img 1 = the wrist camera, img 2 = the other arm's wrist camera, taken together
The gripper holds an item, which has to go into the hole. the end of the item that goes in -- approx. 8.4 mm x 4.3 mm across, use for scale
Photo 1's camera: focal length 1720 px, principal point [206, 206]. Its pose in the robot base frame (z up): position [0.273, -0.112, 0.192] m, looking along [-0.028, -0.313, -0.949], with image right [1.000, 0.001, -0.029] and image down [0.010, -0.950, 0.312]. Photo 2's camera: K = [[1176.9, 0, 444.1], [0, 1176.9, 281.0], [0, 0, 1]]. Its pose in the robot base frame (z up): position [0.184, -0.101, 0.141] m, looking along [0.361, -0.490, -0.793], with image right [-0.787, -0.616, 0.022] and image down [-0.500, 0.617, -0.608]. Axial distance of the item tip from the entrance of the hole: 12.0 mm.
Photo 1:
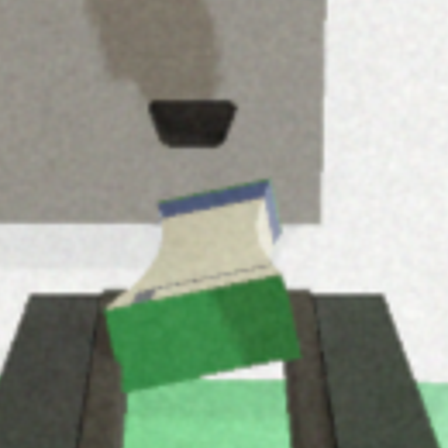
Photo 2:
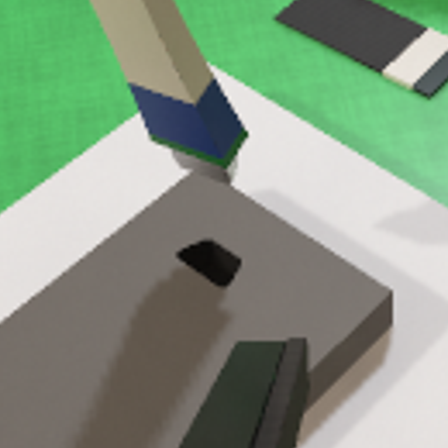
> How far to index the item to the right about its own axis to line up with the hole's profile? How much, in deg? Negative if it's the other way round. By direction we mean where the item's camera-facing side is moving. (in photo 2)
-12

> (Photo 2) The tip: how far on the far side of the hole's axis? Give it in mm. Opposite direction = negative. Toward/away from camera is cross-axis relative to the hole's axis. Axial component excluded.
6.0

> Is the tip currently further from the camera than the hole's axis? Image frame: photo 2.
Yes

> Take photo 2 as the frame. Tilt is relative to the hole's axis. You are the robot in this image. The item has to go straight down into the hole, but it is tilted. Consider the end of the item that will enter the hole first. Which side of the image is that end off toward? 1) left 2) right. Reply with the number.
2

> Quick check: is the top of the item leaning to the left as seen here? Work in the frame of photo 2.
Yes.

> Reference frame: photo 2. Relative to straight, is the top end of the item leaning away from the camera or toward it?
It leans 7 degrees toward the camera.

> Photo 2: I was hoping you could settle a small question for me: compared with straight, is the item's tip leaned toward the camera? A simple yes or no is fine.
No
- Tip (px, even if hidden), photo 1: [220, 210]
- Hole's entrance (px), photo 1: [192, 123]
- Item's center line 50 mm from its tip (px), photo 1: [208, 292]
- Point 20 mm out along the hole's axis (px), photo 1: [184, 179]
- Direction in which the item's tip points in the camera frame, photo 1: [0.02, -0.12, 0.99]
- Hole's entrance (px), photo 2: [212, 260]
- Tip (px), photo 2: [212, 164]
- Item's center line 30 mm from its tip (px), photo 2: [135, 7]
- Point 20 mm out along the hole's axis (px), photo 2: [190, 157]
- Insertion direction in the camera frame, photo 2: [-0.02, 0.61, 0.79]
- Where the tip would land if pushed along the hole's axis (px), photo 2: [224, 224]
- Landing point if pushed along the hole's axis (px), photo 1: [222, 174]

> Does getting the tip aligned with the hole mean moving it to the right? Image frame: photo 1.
No

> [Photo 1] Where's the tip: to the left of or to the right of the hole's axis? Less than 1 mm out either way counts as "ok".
Right
